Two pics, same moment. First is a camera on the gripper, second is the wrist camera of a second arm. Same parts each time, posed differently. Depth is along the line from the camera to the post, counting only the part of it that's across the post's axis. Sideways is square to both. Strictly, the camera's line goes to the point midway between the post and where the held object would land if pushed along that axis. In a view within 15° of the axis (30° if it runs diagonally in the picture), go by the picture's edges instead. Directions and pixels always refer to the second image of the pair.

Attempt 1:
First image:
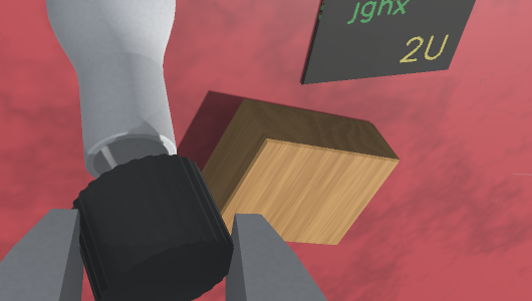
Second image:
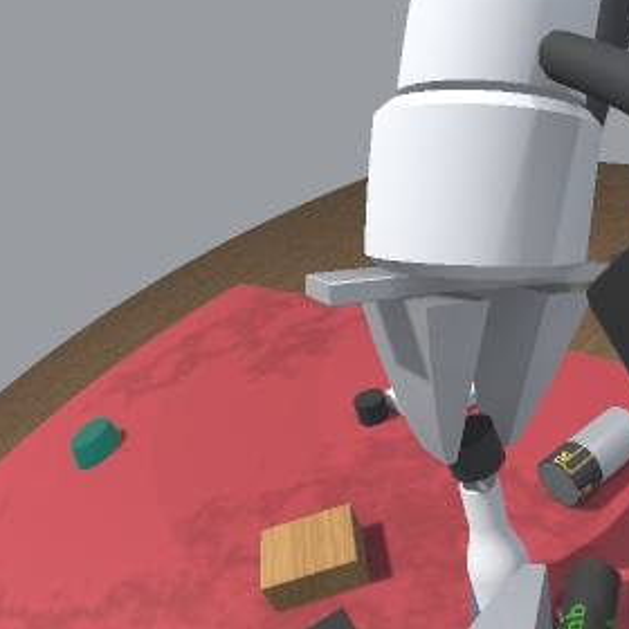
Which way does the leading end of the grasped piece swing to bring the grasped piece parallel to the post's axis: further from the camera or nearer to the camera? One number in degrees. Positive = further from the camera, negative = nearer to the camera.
-6
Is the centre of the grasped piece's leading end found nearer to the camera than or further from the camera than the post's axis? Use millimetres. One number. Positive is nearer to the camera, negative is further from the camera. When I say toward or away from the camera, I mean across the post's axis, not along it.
2
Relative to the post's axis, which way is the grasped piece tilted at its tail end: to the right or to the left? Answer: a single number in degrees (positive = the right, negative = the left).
-11
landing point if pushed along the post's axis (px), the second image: (483, 484)

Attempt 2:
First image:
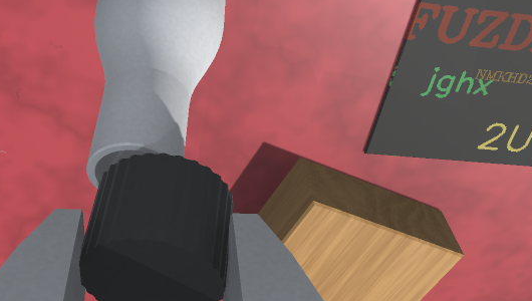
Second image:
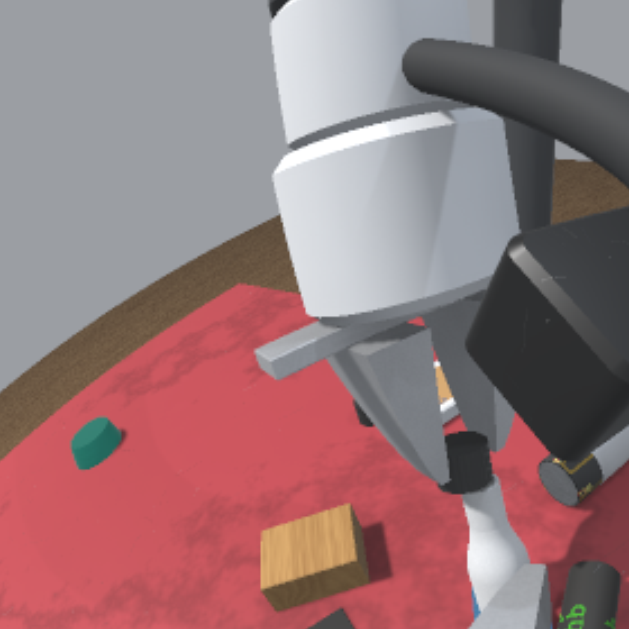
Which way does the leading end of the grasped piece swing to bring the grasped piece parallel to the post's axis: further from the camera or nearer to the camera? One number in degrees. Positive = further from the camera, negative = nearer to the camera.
1
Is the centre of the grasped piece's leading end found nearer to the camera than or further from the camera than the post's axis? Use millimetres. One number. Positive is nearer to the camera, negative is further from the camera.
2
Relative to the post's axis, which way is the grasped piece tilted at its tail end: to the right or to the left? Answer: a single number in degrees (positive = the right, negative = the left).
3
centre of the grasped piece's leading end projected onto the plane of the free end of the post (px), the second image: (467, 488)

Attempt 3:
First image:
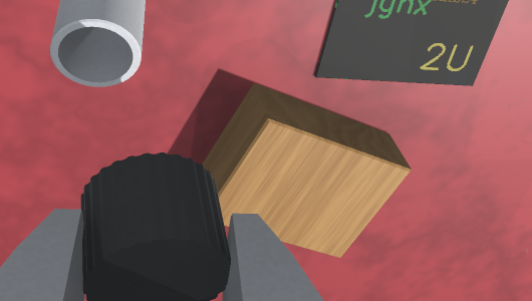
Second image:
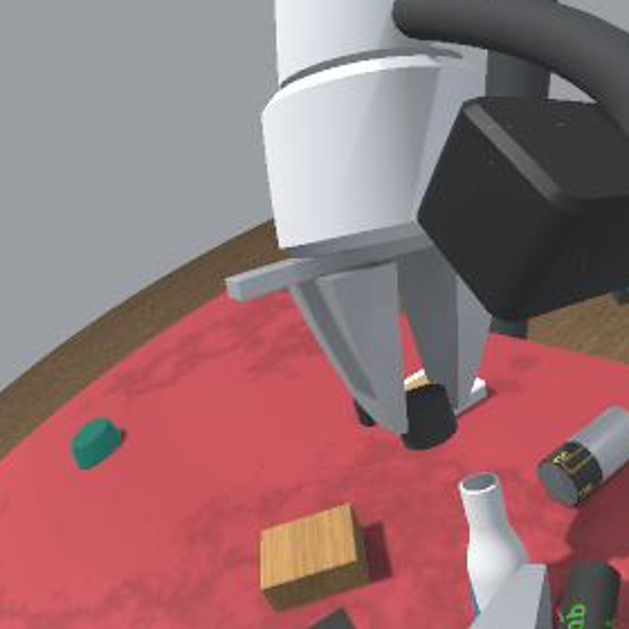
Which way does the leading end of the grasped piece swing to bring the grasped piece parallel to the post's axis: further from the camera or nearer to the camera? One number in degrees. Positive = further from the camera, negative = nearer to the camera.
-4
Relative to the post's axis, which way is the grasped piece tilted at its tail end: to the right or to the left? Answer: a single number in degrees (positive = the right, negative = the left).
-7
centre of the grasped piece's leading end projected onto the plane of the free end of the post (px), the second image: (443, 485)

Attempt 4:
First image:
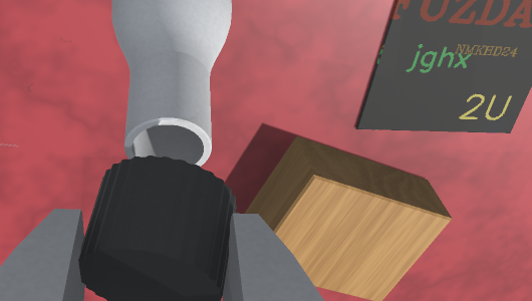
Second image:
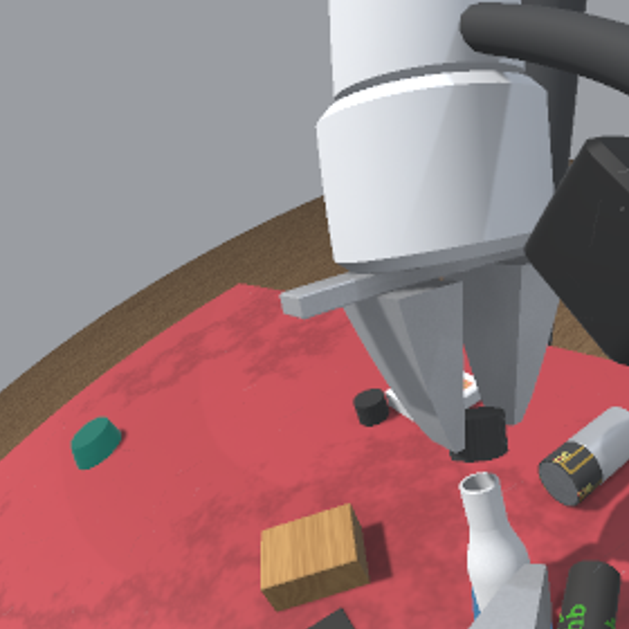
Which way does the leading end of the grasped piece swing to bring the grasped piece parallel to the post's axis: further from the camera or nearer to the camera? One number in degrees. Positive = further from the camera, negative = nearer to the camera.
11
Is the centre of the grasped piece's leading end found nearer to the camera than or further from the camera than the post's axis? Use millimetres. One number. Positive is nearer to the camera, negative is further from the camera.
4
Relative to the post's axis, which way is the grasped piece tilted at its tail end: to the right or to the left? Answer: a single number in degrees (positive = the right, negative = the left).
5
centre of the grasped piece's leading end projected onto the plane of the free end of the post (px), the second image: (486, 486)

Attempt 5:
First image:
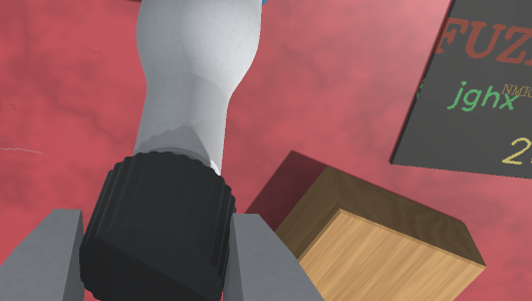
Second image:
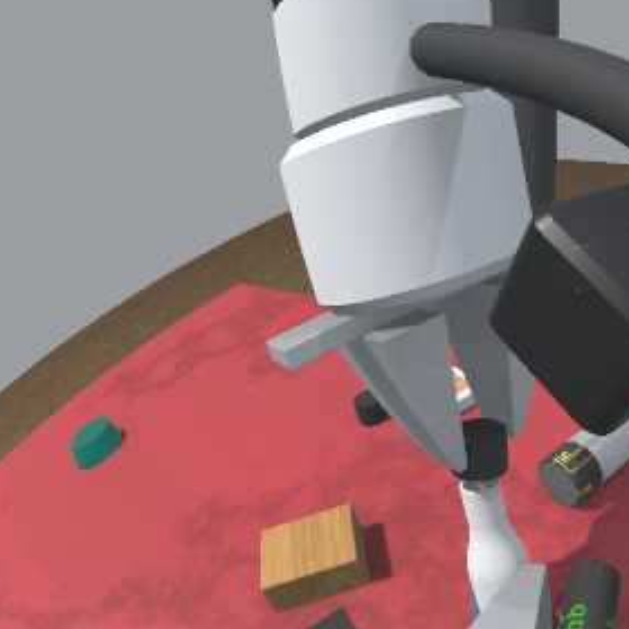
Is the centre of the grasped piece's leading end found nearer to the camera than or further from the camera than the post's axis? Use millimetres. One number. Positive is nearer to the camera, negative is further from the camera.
3
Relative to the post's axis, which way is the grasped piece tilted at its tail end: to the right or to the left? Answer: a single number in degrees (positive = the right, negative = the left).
6
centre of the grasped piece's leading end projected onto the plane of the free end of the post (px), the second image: (484, 484)

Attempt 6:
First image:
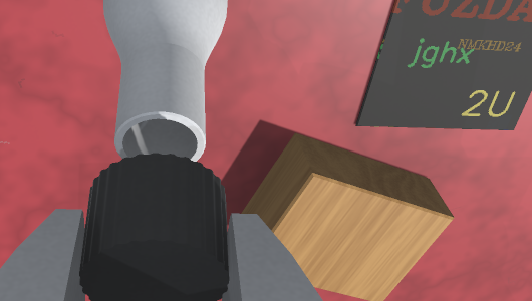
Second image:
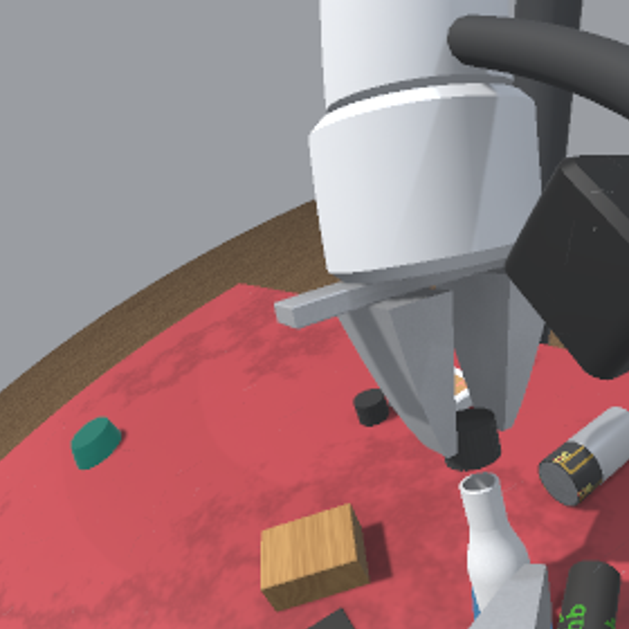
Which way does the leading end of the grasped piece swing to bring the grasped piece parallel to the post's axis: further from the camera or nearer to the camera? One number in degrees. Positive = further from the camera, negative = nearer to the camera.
0
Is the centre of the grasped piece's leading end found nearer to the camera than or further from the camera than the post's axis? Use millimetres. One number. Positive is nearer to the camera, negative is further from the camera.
0
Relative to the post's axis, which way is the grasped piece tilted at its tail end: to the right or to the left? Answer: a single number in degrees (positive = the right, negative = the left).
0
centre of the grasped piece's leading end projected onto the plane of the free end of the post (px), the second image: (479, 482)
